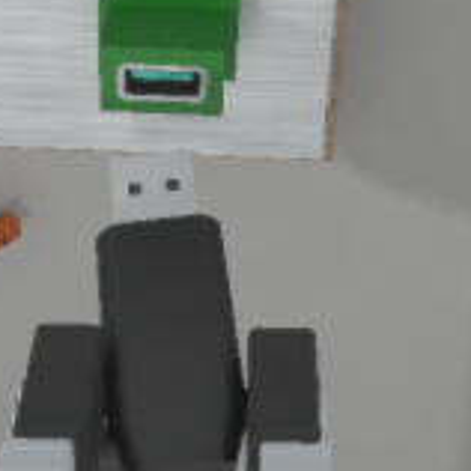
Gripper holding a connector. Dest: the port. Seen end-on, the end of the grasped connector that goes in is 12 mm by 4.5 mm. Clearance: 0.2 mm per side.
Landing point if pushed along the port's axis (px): (161, 79)
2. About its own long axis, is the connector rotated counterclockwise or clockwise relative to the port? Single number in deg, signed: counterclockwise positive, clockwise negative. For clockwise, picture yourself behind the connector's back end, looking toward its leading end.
2
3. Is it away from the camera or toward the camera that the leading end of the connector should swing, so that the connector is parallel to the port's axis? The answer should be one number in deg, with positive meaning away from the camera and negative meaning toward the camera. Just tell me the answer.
16
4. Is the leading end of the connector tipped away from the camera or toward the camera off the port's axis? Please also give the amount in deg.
Toward, 16°
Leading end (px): (150, 161)
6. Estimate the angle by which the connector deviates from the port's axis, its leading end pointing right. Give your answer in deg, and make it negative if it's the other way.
-12
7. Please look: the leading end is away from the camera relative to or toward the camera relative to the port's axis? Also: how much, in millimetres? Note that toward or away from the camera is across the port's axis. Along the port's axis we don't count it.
Toward, 0.8 mm
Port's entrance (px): (162, 83)
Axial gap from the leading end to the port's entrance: 20.1 mm
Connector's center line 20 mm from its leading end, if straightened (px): (137, 262)
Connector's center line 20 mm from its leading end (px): (164, 292)
